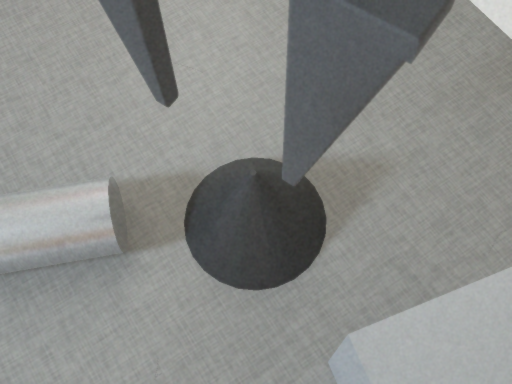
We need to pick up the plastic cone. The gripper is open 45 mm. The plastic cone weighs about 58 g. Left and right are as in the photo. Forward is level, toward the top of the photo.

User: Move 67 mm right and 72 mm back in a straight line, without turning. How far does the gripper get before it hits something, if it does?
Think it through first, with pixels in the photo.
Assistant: Path of the gripper's tip: (228, 136) to (476, 372)
Height above the table: 94 mm to 94 mm
Nothing is in the way.
Answer: All the way
